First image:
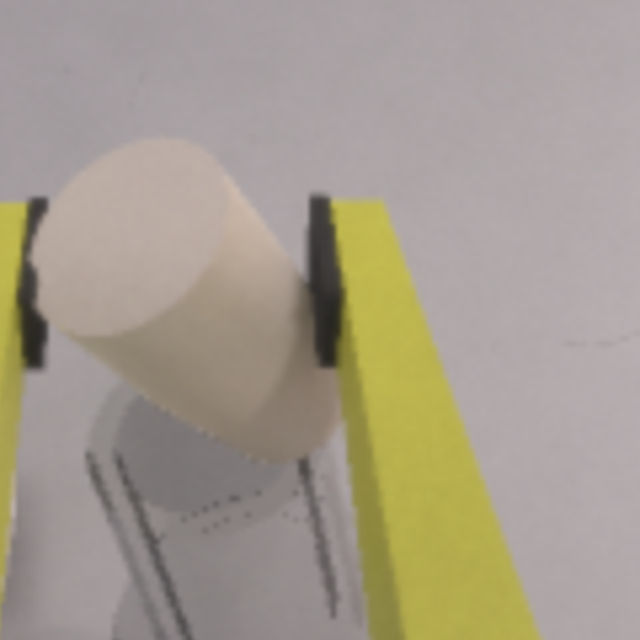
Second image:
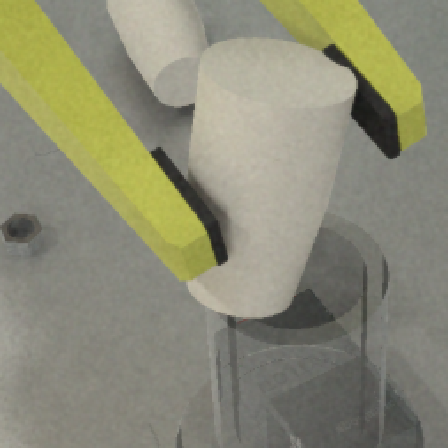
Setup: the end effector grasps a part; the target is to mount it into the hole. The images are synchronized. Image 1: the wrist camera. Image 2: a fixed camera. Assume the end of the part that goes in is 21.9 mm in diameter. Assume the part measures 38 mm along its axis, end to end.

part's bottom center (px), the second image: [240, 288]
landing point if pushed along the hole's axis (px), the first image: [292, 418]
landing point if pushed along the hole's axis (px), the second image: [241, 304]
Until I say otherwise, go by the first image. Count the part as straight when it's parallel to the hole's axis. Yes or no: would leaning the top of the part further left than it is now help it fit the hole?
no
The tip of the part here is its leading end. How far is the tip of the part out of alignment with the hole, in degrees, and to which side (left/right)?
19 degrees, right
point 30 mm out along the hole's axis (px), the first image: [152, 262]
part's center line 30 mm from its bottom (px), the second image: [270, 117]
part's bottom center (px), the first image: [287, 397]
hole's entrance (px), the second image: [295, 275]
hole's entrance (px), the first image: [205, 434]
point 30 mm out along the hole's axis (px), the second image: [292, 138]
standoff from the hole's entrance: 4 mm
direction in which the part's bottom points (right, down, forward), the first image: [0.49, 0.53, 0.69]
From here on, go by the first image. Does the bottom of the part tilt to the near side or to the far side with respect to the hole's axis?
far side
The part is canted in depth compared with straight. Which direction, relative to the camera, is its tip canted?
Away from the camera
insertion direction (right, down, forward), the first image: [0.21, 0.72, 0.67]
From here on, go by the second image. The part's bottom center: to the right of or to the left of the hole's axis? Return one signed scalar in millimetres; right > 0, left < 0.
-9
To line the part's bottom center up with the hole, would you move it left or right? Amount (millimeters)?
right, 9 mm
